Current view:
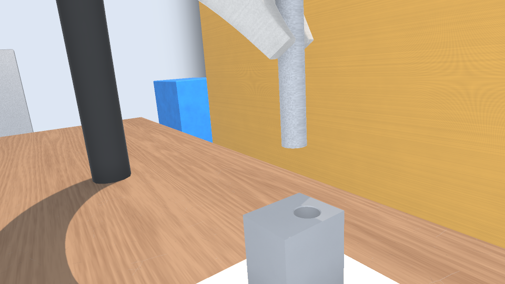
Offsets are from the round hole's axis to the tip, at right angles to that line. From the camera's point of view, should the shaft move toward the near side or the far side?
Toward the near side.

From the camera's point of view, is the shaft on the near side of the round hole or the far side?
The far side.

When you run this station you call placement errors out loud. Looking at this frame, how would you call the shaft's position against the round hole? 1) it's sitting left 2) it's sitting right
1
